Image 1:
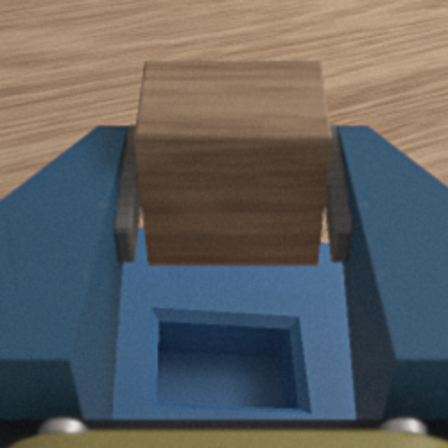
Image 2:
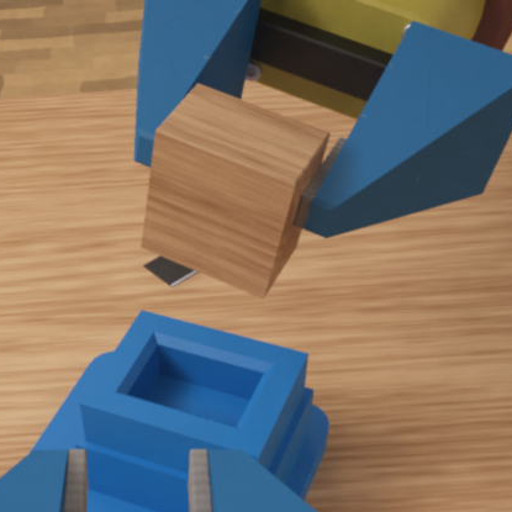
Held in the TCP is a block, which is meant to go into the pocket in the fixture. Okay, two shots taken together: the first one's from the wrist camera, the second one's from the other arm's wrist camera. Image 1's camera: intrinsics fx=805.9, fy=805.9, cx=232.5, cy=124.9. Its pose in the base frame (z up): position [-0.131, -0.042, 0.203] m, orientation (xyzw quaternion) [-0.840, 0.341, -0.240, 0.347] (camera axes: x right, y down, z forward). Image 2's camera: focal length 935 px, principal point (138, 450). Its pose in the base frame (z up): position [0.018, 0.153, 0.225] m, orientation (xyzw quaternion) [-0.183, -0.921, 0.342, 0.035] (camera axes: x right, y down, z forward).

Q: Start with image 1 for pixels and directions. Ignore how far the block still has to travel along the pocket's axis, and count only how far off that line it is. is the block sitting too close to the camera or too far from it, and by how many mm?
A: too close to the camera, 1.7 mm

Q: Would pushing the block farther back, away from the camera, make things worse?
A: No

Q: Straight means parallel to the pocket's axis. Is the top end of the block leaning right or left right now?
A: Left

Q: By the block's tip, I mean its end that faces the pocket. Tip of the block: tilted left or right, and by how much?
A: Right by 9°

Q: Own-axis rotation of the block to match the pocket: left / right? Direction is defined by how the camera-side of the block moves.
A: right

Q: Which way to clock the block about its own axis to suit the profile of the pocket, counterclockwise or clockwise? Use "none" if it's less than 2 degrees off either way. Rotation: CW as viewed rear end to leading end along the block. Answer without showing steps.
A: counterclockwise

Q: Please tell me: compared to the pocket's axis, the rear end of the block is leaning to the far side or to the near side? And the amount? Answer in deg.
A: near side, 2 degrees

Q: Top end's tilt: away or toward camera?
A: toward
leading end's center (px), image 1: (232, 225)
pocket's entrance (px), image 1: (228, 358)
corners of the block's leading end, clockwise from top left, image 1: (155, 187), (309, 187), (317, 267), (147, 267)
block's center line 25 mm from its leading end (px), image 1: (232, 116)
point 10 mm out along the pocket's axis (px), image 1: (236, 330)
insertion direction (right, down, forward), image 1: [-0.17, 0.75, 0.64]
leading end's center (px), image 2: (219, 248)
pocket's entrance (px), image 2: (195, 378)
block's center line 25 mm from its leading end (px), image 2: (240, 148)
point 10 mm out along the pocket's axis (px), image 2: (195, 348)
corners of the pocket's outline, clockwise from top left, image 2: (157, 338), (264, 367), (236, 421), (126, 388)
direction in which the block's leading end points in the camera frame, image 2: [-0.09, 0.59, 0.80]
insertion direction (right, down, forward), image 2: [0.06, 0.64, 0.76]
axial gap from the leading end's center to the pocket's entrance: 41.0 mm
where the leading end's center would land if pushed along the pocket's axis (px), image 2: (218, 383)
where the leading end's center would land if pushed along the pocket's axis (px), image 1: (199, 357)
